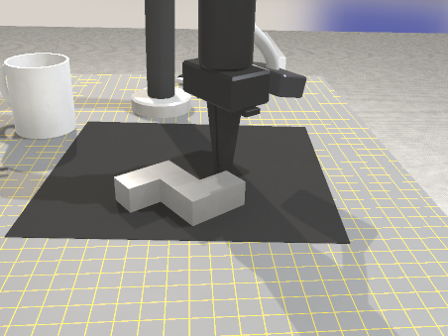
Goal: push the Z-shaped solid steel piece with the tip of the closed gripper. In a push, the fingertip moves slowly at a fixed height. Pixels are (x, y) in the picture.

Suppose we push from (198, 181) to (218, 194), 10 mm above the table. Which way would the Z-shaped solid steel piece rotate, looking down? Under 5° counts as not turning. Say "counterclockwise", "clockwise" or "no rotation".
clockwise
